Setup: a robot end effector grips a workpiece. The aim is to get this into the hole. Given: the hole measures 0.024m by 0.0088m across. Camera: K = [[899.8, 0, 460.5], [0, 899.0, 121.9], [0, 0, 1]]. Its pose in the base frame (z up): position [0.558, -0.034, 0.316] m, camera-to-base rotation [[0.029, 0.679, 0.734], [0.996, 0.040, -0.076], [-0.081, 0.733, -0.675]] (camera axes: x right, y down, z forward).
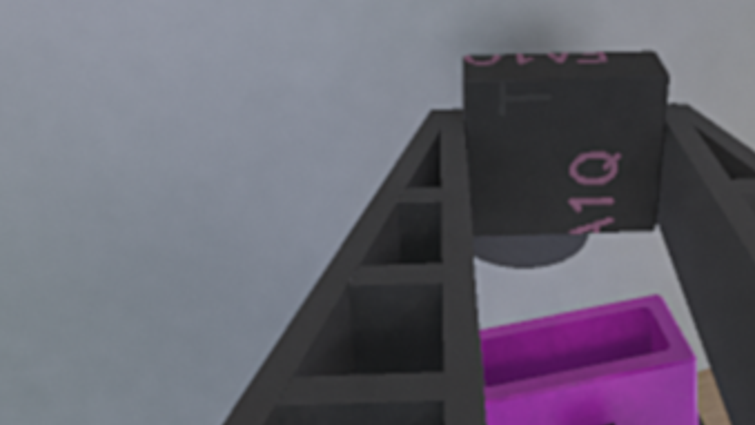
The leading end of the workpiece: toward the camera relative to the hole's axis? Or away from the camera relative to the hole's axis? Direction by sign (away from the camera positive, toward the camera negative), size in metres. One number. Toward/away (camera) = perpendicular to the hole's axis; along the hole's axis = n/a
0.006
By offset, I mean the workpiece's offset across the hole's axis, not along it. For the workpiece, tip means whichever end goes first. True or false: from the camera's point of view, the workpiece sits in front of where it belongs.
False
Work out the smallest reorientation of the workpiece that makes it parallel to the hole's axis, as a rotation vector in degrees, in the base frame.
[-2, 2, 6]
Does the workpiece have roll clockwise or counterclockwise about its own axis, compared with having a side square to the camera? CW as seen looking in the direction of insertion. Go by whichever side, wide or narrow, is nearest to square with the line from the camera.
Counterclockwise
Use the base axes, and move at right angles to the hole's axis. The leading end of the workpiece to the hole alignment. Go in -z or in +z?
+z
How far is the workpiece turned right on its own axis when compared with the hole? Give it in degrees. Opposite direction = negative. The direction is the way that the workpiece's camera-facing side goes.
-7
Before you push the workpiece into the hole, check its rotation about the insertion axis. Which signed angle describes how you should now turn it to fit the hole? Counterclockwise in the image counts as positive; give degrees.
+7°
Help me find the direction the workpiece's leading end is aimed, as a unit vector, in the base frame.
[0.93, 0.02, 0.36]
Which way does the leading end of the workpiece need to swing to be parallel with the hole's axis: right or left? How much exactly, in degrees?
Right, 7°
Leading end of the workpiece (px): (557, 218)
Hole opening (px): (569, 345)
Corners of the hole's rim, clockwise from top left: (471, 341), (649, 305), (672, 349), (482, 388)
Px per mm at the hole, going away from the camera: 5.4
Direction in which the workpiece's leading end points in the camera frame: [0.02, 0.90, 0.44]
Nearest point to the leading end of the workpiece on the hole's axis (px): (559, 245)
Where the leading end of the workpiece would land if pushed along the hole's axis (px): (567, 315)
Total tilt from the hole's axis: 7°
